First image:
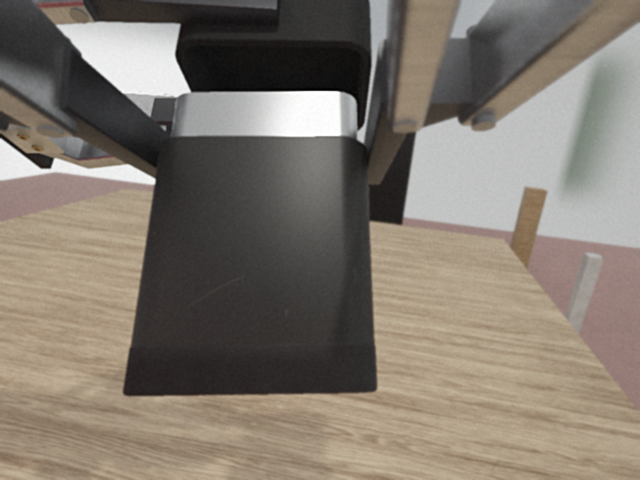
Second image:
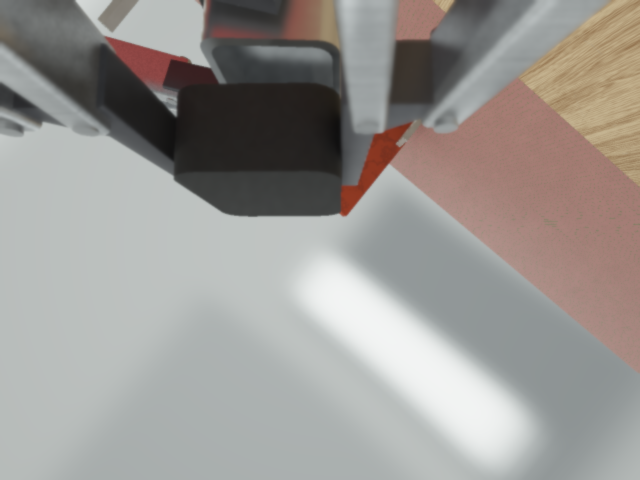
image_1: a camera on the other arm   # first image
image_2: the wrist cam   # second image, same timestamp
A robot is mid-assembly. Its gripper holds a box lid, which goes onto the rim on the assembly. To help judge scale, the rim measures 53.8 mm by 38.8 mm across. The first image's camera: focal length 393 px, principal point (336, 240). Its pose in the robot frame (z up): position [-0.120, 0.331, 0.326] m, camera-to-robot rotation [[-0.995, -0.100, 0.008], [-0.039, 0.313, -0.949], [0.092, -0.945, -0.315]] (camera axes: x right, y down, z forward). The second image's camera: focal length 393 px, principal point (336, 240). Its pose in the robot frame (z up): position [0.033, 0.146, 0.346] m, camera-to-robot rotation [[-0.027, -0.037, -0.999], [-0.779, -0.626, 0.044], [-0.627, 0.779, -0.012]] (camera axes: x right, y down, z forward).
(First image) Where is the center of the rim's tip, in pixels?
(273, 131)

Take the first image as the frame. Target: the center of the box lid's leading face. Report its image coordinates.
(279, 95)

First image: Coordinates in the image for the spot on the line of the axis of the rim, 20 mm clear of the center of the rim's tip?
(275, 81)

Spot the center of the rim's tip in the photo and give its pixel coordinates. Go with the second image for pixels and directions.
(281, 92)

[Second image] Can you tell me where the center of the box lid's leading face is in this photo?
(273, 129)

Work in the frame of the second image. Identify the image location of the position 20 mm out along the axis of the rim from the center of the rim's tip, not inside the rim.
(278, 149)

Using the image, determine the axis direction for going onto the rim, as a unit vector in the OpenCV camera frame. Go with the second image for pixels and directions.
[0.04, -0.99, 0.15]

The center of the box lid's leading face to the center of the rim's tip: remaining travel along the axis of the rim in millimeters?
12.3 mm

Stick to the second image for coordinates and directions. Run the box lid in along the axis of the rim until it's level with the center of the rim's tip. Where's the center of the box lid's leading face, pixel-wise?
(275, 94)

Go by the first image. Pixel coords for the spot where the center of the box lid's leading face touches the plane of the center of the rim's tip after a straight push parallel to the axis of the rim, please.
(278, 126)

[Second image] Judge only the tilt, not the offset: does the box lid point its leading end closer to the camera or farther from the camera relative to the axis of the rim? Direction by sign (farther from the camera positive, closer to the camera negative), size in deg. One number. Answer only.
-1

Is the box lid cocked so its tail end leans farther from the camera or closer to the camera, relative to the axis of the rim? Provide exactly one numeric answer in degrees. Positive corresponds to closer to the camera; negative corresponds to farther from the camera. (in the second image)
-1

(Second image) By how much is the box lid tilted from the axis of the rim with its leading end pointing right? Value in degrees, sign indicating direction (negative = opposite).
-3

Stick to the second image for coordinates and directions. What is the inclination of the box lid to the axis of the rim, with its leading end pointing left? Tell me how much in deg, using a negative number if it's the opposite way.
3

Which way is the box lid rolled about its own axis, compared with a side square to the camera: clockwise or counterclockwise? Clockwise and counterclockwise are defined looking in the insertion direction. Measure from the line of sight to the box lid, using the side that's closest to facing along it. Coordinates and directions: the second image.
counterclockwise

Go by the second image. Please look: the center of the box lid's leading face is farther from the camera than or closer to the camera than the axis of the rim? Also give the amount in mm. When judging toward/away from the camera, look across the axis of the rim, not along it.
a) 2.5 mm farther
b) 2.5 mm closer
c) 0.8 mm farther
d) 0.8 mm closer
a

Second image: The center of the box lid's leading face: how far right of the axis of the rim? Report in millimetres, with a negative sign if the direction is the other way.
-2.1

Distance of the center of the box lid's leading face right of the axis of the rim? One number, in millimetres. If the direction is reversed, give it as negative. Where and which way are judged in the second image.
-2.1

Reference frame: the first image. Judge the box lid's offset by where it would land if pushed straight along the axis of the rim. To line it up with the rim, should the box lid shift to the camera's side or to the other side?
the other side

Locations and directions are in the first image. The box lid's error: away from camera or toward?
Toward the camera.

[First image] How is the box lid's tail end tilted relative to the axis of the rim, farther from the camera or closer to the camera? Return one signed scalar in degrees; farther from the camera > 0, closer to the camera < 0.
2
